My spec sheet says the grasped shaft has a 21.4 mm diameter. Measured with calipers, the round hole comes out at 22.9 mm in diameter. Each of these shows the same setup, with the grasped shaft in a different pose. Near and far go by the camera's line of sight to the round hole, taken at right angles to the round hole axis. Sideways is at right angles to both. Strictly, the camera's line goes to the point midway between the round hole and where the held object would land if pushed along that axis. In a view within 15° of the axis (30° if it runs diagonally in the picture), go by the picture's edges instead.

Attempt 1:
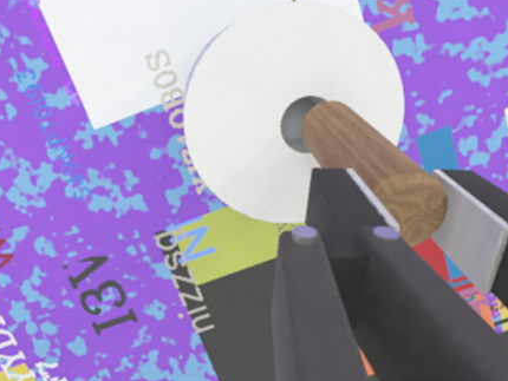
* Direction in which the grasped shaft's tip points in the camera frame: [-0.01, -0.42, 0.91]

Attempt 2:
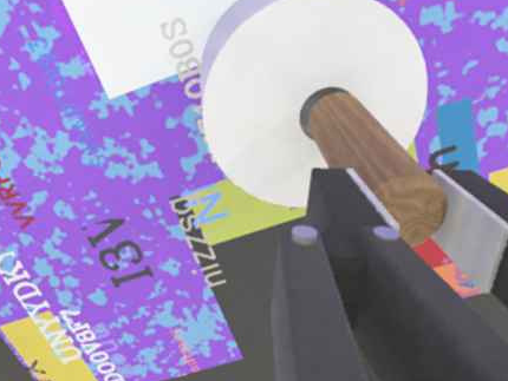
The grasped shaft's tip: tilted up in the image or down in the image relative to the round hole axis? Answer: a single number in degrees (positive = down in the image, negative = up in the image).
0
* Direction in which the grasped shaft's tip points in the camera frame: [0.03, -0.47, 0.88]

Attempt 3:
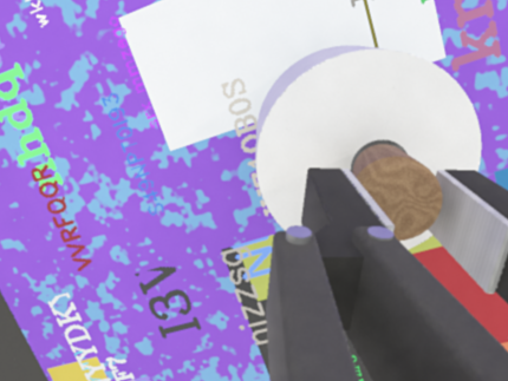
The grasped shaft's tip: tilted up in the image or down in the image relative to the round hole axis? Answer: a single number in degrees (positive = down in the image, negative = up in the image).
10
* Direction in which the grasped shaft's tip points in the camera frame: [0.32, -0.14, 0.94]

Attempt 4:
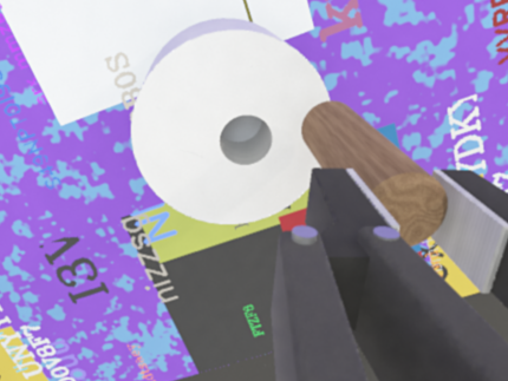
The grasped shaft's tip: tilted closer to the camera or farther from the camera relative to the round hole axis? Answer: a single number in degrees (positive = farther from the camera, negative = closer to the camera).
0
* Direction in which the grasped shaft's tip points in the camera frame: [-0.01, -0.42, 0.91]

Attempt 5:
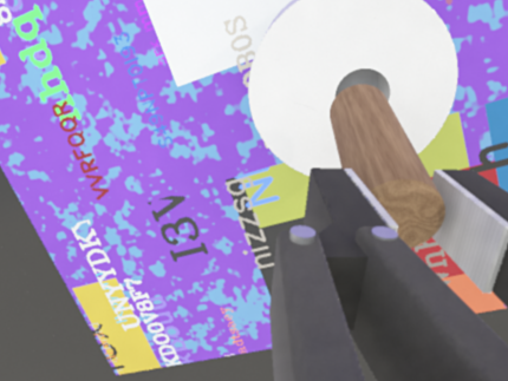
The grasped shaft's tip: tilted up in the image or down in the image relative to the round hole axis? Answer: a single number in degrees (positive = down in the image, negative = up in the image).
-7
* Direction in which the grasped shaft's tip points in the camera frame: [0.15, -0.51, 0.85]

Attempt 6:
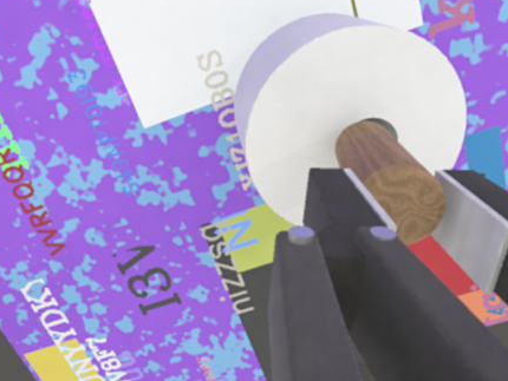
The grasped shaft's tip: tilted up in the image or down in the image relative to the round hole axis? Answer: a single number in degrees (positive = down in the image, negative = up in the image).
7
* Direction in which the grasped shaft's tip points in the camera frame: [0.20, -0.29, 0.93]

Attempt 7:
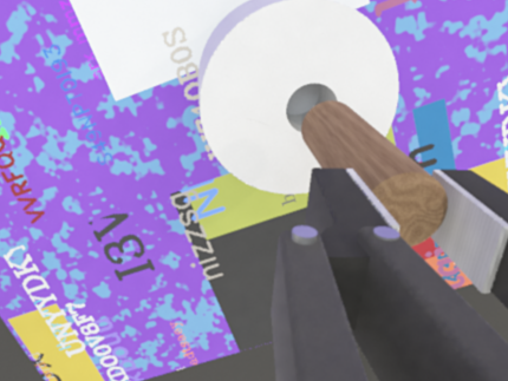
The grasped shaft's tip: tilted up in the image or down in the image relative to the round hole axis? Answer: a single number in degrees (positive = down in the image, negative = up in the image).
0
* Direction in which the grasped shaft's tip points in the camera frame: [-0.01, -0.42, 0.91]

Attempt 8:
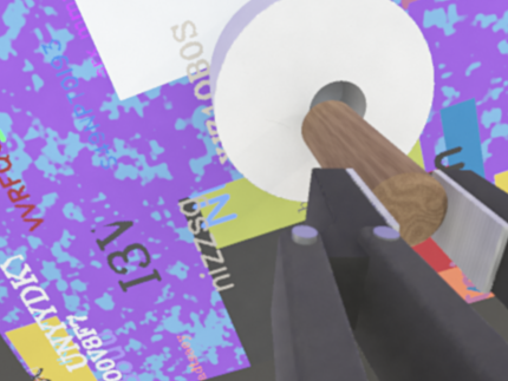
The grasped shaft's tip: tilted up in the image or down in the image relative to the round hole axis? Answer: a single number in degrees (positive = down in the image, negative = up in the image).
0
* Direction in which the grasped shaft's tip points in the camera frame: [-0.01, -0.42, 0.91]
